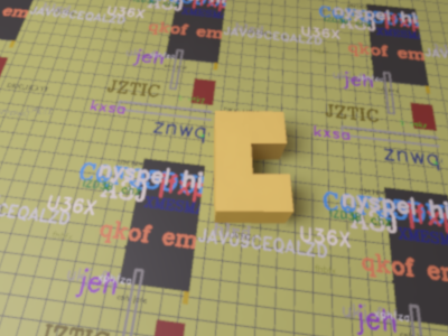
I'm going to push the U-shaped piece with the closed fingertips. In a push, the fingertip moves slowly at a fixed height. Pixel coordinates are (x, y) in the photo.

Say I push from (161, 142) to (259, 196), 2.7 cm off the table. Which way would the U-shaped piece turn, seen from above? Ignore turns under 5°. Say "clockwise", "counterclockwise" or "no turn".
counterclockwise
